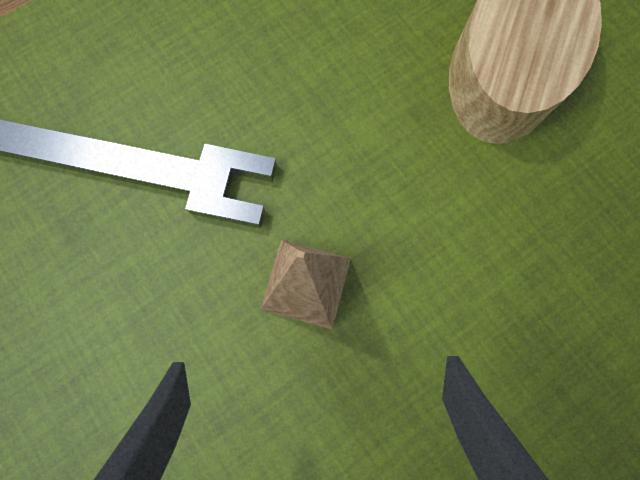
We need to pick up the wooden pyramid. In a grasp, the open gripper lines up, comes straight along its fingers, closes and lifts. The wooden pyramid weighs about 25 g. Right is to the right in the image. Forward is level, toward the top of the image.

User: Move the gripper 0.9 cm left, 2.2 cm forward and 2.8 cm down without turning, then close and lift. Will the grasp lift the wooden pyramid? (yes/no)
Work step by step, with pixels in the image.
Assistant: Open fingertips: (189, 320) and (399, 315)
Their height above the table: 5.0 cm
Way in: clear.
Between the pads: nothing. They close 0.5 cm short of it.
Answer: no

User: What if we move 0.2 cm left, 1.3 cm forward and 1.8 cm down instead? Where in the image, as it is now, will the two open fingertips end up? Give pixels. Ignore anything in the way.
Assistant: (197, 342) and (422, 337)

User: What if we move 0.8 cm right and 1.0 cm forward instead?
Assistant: (213, 351) and (465, 345)

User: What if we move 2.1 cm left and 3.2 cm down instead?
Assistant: (158, 376) and (369, 371)

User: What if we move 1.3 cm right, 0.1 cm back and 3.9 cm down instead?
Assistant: (245, 378) and (448, 373)

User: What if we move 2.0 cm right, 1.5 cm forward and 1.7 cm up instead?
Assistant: (242, 335) and (523, 329)

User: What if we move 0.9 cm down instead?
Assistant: (195, 381) and (437, 376)

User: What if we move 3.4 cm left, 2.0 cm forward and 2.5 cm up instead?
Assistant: (46, 318) and (345, 312)

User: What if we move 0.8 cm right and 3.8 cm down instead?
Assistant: (233, 375) and (437, 370)
